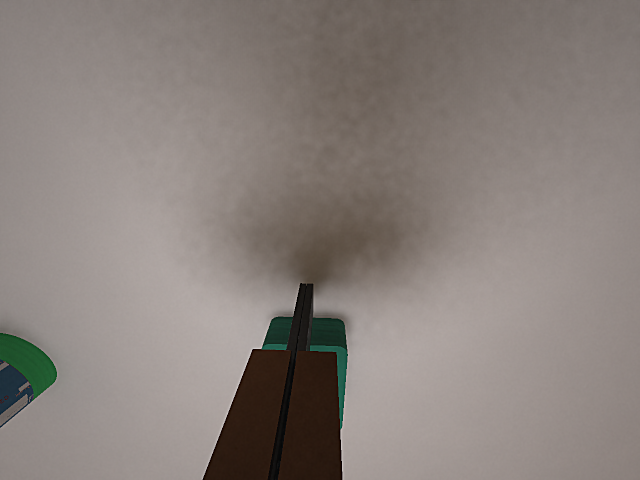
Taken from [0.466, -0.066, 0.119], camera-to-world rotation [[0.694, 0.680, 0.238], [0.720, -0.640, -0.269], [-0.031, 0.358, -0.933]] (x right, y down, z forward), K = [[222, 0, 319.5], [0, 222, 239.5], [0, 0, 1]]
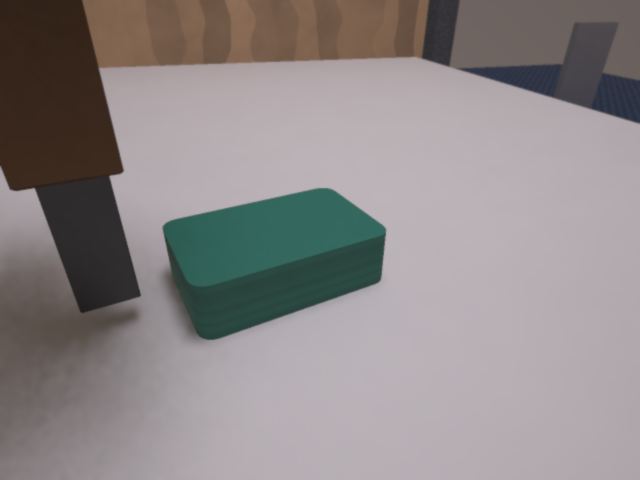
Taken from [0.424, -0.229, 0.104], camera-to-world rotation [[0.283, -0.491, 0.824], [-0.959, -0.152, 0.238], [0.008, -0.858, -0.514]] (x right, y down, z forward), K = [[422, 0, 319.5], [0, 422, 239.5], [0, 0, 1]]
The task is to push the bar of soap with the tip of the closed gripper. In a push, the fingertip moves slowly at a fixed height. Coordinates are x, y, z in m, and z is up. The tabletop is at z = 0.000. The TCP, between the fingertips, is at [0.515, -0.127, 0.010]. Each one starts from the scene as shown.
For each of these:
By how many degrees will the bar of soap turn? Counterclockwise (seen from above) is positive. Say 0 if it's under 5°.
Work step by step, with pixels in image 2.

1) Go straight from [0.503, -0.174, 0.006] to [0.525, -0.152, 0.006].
Center of mass: [275, 251]
Path: [217, 361] to [191, 302]
Looking along the push, its line passes 0.037 m left of the center of mass.
Pushing on the left turns it clockwise.
Answer: -18

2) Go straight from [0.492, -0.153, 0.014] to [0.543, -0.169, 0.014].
Center of mass: [275, 251]
Path: [127, 350] to [253, 264]
Looking along the push, its line passes 0.002 m right of the center of mass.
That leaves almost no lever to turn it.
Answer: 0
